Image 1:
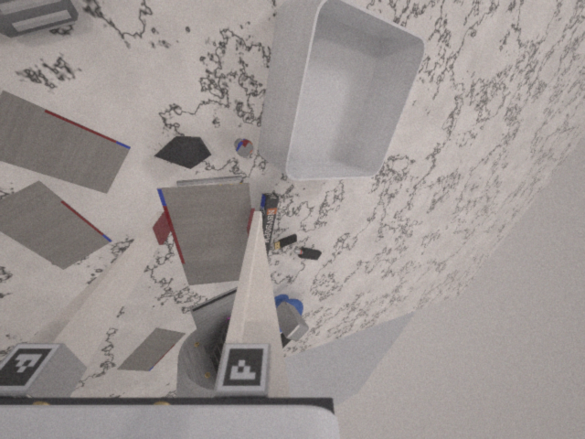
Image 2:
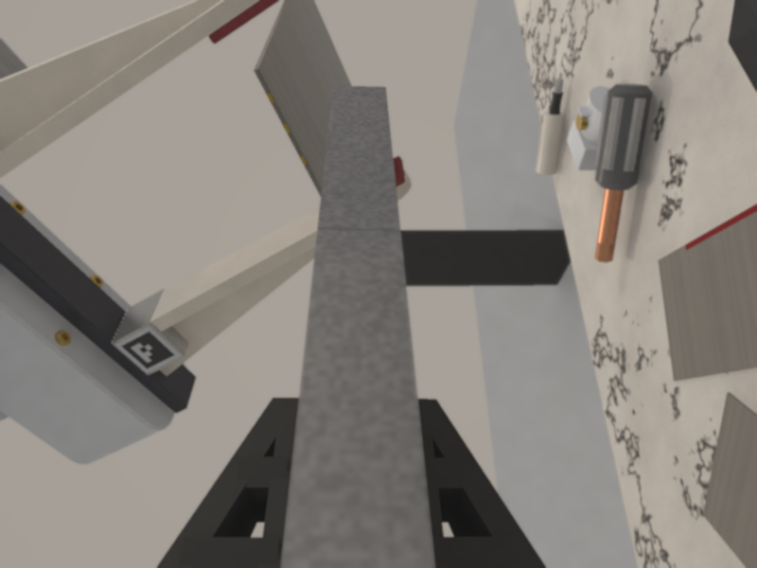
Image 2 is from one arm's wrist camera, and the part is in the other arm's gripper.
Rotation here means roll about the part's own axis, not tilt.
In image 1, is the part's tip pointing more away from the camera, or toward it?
away
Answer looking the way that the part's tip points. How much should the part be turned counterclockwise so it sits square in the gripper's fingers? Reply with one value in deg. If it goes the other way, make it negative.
-8
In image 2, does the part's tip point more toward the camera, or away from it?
toward
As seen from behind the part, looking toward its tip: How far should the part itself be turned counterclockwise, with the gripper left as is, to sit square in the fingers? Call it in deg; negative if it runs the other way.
-8
